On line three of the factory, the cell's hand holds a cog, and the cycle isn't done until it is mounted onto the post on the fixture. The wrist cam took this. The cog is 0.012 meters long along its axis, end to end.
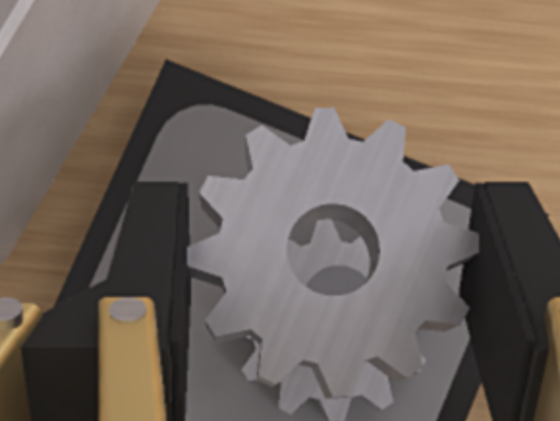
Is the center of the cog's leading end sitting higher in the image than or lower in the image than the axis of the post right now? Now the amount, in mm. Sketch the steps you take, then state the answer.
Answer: Bottom at (326, 261), post at (338, 300)
Gap along the axis ≈ 25.0 mm
Pushed straight on, it lands at (320, 282)
Its miss has a component of 18.5 px up in the image
Scale that way ≈ 5.62 px/mm
Offset = 18.5 / 5.62 = 3.3 mm
Final answer: 3.3 mm higher
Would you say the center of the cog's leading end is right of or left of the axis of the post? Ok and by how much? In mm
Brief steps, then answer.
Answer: Bottom at (326, 261), post at (338, 300)
Gap along the axis ≈ 25.0 mm
Pushed straight on, it lands at (320, 282)
Its miss has a component of 18.0 px left
Scale that way ≈ 5.67 px/mm
Offset = 18.0 / 5.67 = 3.2 mm
Final answer: 3.2 mm left
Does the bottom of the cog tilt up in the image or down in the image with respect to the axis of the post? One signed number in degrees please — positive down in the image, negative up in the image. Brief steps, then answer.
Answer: Bottom at (326, 261)
10 mm back along its center line: (331, 252)
If it were straight, that would be at (328, 251)
The difference has a component of 0.1 px down in the image
At about 6.75 px/mm, that's 0.1 / 6.75 = 0.0 mm
Its top leans asin(0.0 / 10) = 0° that way
Final answer: 0
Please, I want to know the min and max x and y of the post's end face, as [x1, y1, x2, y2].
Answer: [302, 265, 375, 336]
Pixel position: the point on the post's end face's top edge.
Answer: (338, 265)
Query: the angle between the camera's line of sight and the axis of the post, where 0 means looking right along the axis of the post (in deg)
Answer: 7
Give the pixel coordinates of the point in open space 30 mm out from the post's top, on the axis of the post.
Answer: (348, 278)
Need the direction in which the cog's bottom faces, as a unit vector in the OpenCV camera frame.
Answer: [0.00, 0.14, 0.99]
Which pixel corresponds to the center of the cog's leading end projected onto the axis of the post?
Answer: (346, 282)
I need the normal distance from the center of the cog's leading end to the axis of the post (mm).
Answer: 4.6
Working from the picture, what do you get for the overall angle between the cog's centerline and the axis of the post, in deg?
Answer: 3
